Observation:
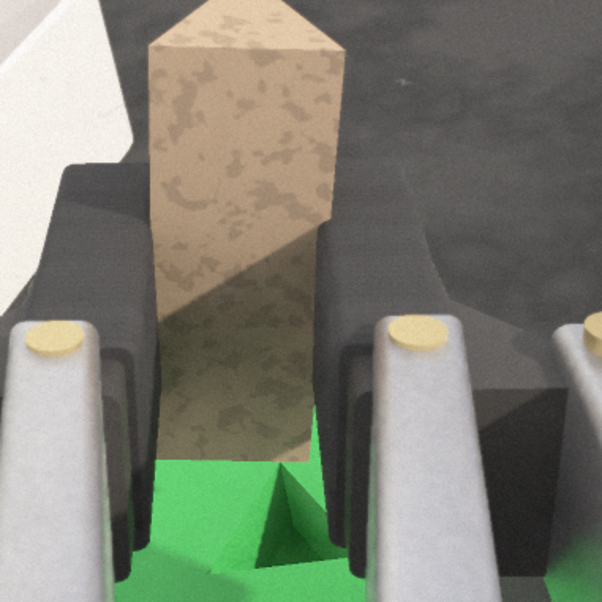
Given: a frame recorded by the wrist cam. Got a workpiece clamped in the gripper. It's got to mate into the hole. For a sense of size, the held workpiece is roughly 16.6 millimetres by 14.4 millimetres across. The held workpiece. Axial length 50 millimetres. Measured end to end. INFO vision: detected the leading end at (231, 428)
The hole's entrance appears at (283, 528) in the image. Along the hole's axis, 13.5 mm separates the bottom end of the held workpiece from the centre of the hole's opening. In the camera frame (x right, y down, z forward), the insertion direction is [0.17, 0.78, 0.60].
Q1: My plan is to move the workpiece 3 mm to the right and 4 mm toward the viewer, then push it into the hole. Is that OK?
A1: No. Swing the workpiece's back end 11 degrees to the left, pivoting on its leading end. Then make that move, and guide it straight in.
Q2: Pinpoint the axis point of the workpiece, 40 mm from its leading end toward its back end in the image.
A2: (243, 116)
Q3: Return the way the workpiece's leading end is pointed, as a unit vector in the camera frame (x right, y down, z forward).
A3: [-0.03, 0.80, 0.60]
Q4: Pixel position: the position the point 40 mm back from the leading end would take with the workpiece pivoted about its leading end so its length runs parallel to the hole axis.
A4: (158, 123)
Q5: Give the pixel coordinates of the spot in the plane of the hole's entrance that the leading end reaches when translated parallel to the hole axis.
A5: (250, 510)
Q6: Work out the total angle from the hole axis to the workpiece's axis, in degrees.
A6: 11 degrees
